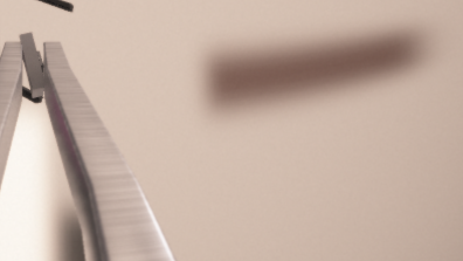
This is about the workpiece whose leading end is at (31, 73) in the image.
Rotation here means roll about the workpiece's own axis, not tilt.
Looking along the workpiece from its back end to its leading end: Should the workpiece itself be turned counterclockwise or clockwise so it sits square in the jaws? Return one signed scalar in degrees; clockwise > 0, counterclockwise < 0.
13
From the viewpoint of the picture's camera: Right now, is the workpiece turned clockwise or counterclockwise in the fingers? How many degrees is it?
Counterclockwise, 13°
